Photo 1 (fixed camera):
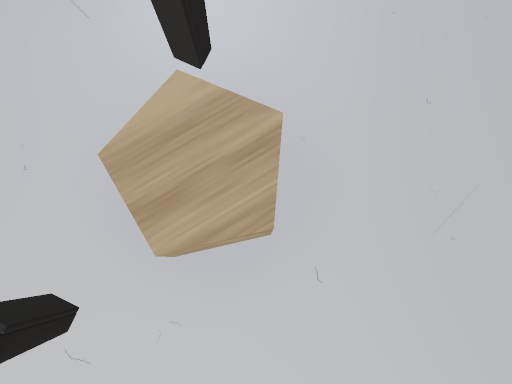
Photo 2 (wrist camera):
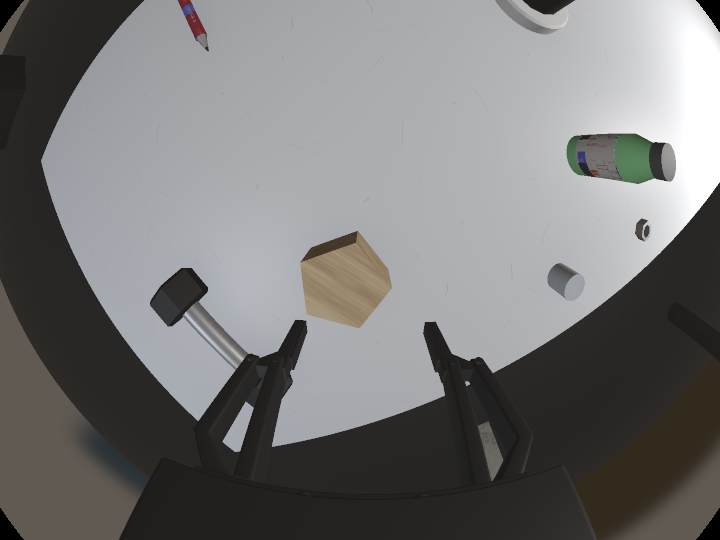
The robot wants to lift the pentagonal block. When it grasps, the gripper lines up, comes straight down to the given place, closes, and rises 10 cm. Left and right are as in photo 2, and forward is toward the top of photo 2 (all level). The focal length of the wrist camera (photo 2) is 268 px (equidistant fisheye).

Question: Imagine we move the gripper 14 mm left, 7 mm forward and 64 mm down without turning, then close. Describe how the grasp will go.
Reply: It's held firmly, and lifts cleanly.

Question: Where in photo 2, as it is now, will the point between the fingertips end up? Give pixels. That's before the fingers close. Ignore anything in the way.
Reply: [349, 280]

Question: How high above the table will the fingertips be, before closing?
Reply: 23 mm

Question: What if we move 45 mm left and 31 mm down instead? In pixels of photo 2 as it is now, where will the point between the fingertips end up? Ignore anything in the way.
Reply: [306, 304]

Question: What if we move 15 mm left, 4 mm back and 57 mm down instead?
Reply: [348, 295]

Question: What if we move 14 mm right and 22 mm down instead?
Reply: [384, 311]
